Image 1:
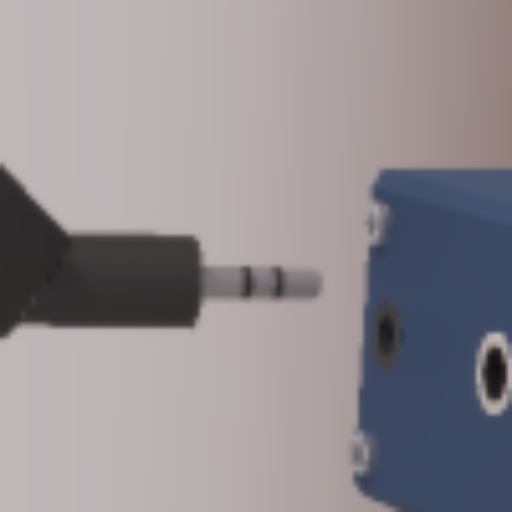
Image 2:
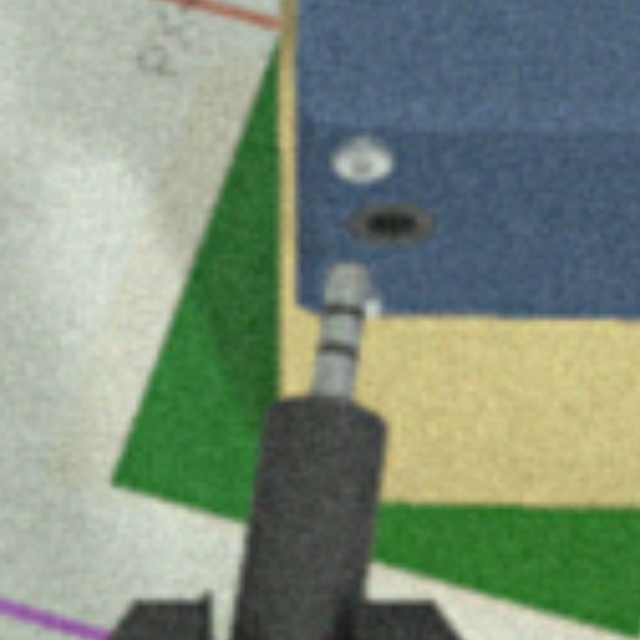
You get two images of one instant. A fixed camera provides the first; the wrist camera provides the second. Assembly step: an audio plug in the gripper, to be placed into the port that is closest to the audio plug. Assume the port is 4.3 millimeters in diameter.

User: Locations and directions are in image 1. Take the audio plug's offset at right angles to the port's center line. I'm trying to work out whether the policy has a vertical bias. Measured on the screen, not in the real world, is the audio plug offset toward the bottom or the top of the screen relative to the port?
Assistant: Top
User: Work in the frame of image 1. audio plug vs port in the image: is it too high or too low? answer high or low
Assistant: high
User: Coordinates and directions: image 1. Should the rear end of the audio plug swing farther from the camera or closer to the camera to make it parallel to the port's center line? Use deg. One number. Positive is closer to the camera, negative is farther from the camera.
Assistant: +7
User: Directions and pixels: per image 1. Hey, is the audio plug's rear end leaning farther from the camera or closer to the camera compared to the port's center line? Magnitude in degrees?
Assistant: Farther, 7°
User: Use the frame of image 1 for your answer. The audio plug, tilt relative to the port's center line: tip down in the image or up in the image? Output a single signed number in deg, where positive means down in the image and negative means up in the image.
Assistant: +1
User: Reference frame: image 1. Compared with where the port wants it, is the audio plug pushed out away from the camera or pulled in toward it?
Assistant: Pushed out
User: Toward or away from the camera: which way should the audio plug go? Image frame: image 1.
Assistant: Toward the camera
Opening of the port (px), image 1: (386, 335)
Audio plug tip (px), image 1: (317, 284)
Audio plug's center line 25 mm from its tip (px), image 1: (91, 280)
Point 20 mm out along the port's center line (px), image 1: (213, 335)
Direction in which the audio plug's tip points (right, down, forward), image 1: [0.98, 0.00, 0.21]
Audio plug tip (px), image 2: (350, 267)
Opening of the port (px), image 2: (391, 224)
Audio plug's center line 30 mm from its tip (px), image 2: (298, 610)
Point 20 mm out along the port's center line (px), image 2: (389, 440)
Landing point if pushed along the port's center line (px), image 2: (351, 193)
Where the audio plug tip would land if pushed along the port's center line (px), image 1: (377, 284)
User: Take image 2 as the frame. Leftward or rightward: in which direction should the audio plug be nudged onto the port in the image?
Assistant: Rightward
